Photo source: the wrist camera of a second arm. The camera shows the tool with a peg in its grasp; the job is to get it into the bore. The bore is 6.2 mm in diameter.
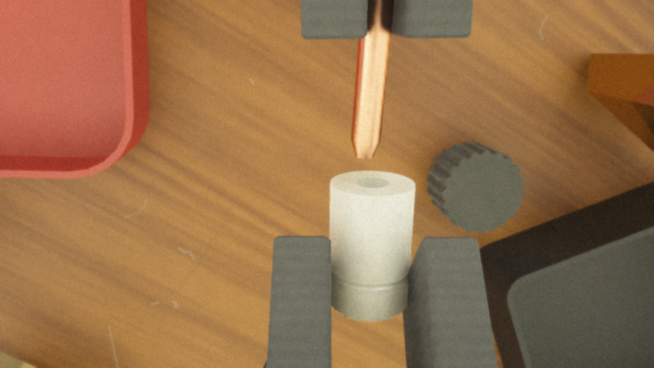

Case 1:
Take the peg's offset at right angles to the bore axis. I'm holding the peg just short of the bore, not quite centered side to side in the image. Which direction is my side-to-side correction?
Rightward.

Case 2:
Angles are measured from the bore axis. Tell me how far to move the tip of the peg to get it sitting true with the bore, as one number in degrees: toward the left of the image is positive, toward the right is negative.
-3°

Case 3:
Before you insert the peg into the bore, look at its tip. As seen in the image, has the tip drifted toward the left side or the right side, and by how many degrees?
The left side, 3 degrees

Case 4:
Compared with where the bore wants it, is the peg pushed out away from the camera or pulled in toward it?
Pushed out

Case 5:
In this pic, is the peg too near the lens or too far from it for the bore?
Too far
